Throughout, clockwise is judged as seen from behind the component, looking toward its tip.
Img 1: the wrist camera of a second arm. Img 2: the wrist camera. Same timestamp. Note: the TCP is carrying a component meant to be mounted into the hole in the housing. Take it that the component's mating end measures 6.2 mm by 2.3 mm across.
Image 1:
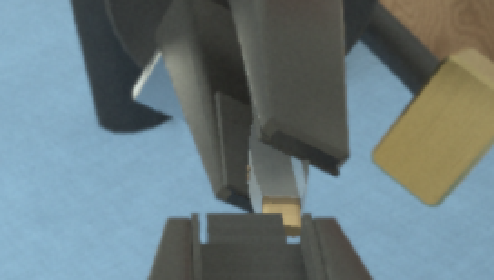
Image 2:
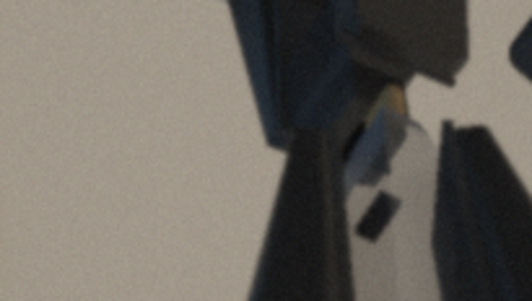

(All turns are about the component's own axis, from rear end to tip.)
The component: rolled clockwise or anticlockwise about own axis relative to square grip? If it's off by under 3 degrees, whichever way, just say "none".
clockwise

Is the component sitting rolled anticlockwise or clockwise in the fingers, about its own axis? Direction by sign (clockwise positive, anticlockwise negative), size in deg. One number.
29
